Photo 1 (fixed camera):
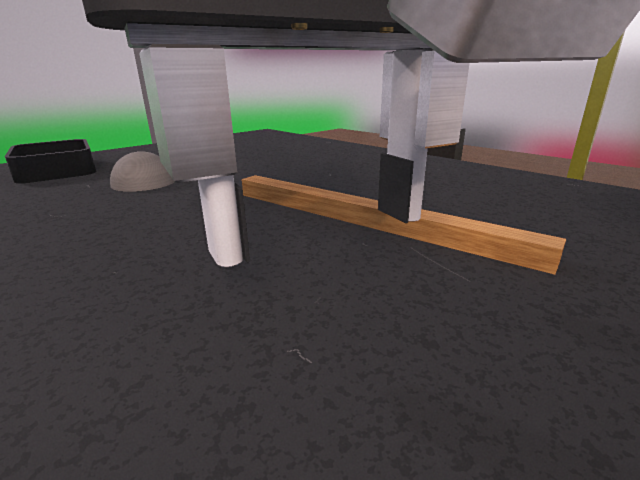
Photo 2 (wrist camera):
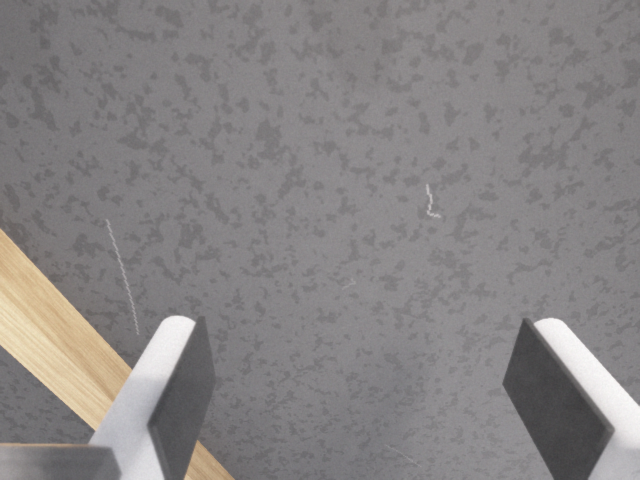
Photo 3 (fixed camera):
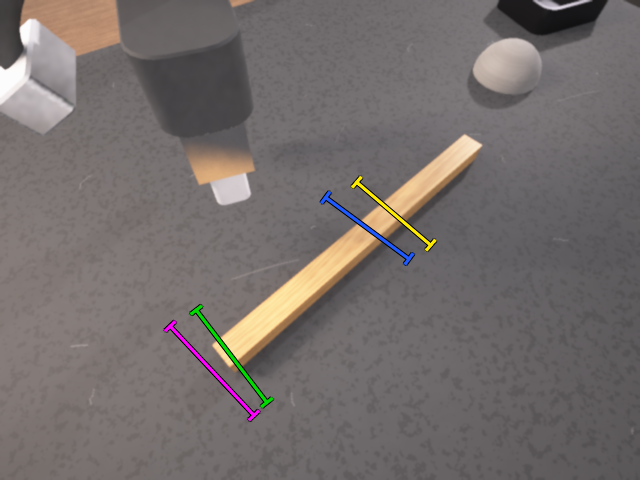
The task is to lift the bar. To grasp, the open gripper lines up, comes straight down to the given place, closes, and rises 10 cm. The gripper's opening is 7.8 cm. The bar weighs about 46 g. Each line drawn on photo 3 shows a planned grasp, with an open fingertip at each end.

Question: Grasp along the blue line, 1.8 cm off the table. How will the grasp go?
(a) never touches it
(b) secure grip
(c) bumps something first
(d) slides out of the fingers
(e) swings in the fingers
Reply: a
